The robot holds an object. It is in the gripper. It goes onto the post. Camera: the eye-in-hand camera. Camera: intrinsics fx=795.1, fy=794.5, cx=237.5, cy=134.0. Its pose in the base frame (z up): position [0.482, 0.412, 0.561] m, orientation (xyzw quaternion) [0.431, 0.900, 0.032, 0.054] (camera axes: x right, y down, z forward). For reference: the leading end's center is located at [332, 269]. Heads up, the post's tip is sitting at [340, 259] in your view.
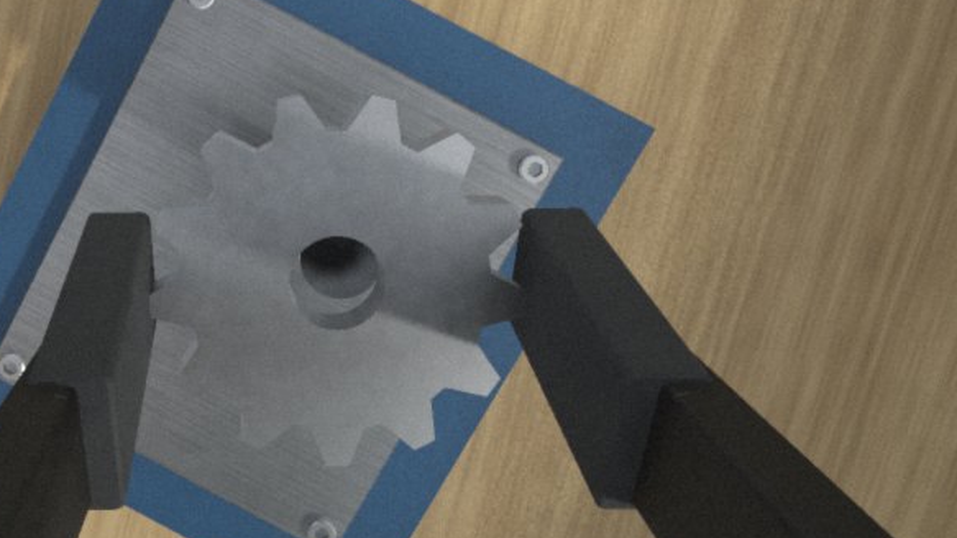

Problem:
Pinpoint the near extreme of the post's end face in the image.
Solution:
[332, 220]
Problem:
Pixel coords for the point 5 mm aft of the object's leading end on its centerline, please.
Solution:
[335, 278]
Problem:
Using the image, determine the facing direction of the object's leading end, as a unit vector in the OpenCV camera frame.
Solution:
[0.02, -0.09, 1.00]
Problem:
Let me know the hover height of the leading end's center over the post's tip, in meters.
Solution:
0.0059 m
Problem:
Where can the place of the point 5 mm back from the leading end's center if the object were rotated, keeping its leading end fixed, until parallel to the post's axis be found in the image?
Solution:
[333, 278]
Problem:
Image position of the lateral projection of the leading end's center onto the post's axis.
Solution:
[343, 268]
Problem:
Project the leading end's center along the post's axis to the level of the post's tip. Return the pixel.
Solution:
[330, 260]
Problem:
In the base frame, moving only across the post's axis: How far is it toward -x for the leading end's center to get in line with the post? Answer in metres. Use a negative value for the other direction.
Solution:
0.0012
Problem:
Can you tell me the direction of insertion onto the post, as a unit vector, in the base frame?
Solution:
[0.00, 0.00, -1.00]
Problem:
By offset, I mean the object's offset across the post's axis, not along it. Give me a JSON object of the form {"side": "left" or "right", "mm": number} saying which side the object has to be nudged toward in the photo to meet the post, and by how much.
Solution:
{"side": "right", "mm": 1.7}
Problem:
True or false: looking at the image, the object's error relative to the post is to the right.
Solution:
False
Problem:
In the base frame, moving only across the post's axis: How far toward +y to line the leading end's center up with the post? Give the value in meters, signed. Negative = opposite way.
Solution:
0.0012
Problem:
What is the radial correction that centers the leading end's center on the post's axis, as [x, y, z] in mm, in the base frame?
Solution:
[-1.2, 1.2, 0.0]
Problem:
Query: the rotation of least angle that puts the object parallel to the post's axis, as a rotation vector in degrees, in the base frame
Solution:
[2, 2, 0]
